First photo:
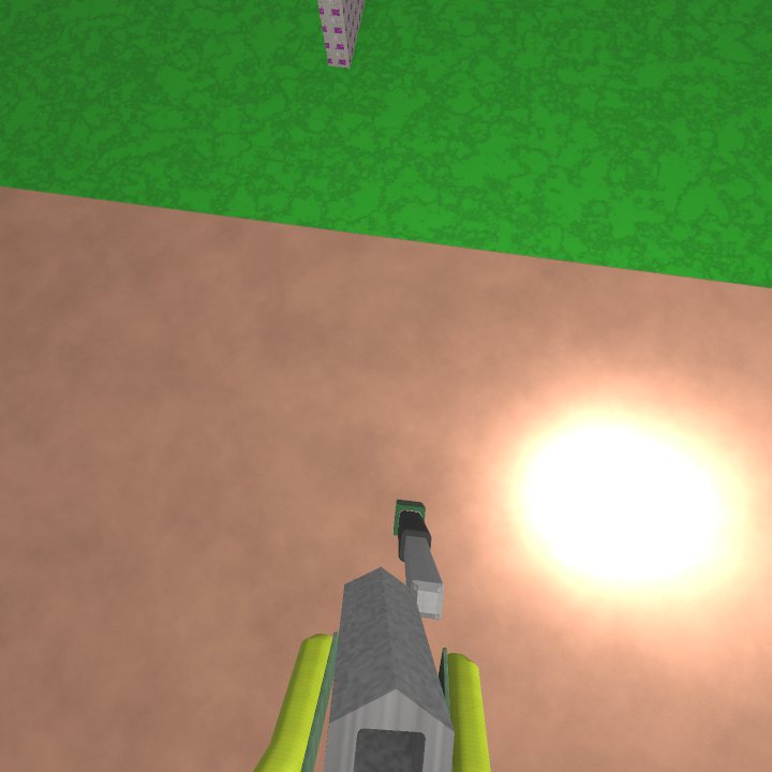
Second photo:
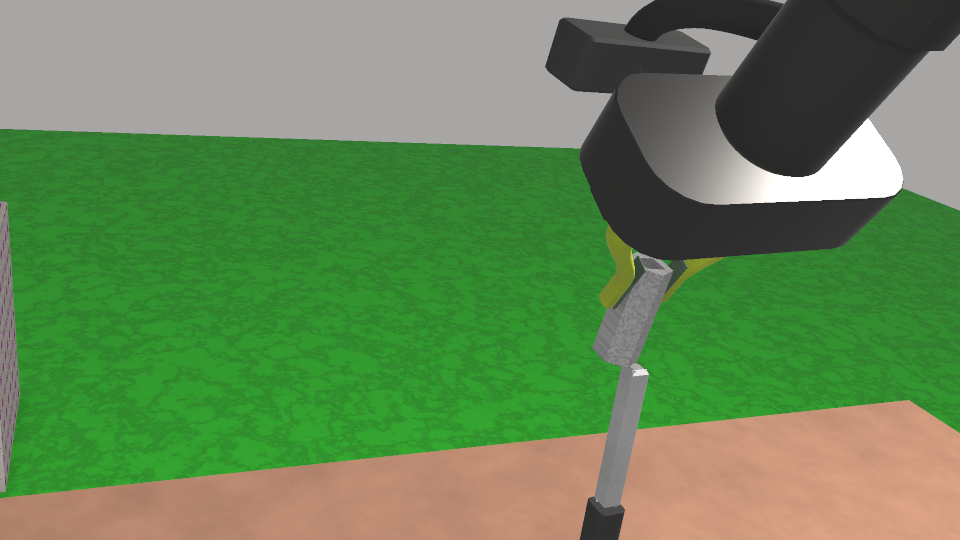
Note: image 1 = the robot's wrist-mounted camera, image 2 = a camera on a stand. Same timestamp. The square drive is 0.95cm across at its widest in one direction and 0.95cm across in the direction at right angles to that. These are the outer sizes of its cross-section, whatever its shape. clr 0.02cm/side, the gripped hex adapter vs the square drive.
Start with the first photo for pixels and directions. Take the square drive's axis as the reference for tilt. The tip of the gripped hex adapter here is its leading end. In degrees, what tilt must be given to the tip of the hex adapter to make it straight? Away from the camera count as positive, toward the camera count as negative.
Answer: +7.1°
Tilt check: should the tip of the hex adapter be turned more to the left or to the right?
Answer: right
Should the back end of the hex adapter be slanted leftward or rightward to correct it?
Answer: It should be slanted leftward.
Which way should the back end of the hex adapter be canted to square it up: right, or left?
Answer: It should be canted left.
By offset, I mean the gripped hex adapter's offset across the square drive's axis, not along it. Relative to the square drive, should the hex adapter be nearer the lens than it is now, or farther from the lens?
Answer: Farther
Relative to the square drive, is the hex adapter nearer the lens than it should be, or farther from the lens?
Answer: Nearer
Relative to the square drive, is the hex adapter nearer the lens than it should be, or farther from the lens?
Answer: Nearer
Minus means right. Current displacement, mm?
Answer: 14 mm
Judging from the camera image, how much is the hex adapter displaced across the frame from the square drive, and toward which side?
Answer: 14 mm toward the left
